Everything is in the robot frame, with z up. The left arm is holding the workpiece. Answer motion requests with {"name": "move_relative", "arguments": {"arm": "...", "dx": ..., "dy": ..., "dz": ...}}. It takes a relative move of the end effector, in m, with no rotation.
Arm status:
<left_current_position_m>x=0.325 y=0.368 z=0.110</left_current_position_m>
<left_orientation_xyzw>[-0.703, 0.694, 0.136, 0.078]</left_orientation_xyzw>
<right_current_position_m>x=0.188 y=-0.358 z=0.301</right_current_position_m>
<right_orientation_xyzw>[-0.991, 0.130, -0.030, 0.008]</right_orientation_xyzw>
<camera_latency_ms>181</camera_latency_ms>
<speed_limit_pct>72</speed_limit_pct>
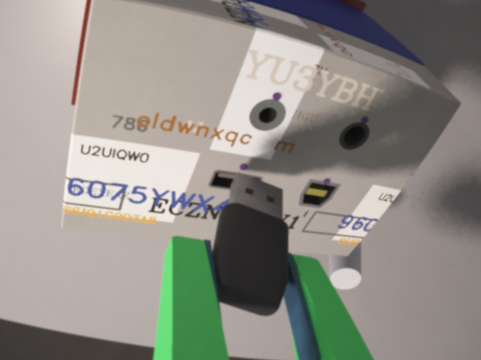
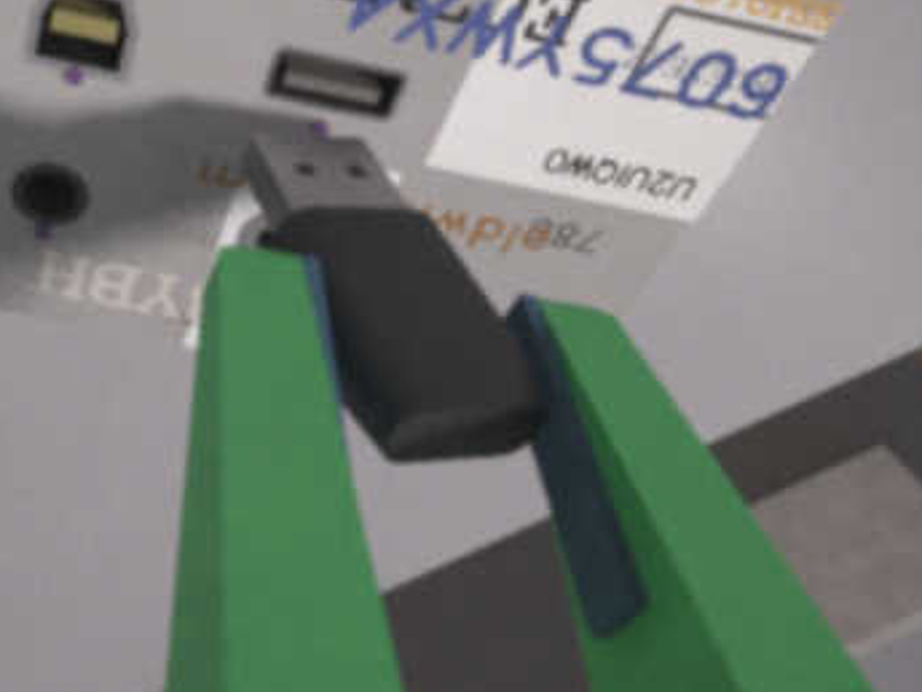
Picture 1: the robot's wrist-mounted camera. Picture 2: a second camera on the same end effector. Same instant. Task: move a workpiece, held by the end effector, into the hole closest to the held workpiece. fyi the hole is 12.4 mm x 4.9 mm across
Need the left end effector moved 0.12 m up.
{"name": "move_relative", "arguments": {"arm": "left", "dx": 0.000, "dy": 0.000, "dz": 0.120}}
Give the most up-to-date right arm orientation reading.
[-0.991, 0.130, -0.030, 0.008]
